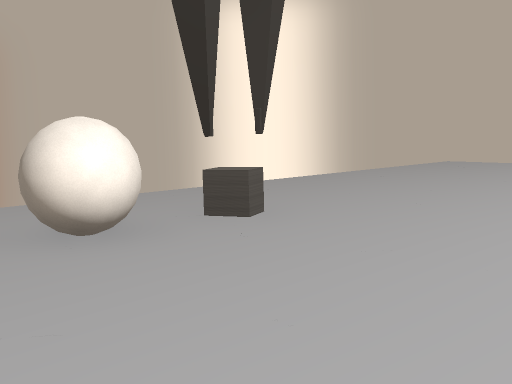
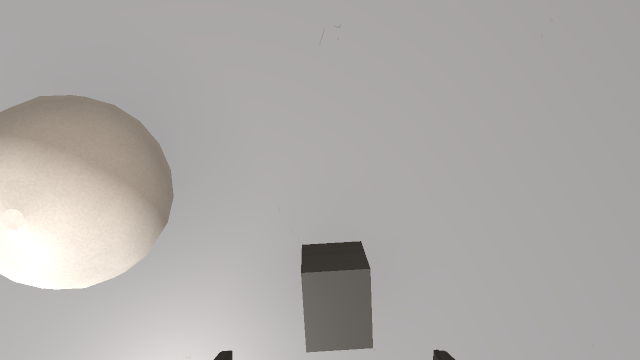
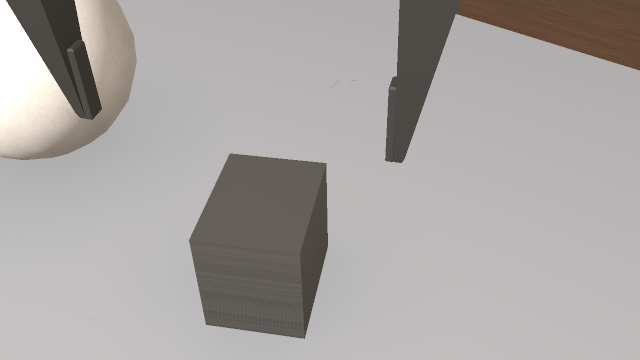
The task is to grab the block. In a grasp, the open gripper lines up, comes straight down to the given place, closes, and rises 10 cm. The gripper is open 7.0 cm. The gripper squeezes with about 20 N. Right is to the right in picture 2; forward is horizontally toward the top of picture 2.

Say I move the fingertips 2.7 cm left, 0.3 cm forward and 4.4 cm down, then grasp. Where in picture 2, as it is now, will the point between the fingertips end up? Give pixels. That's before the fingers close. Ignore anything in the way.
(265, 293)

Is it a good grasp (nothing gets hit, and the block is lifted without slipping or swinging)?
No
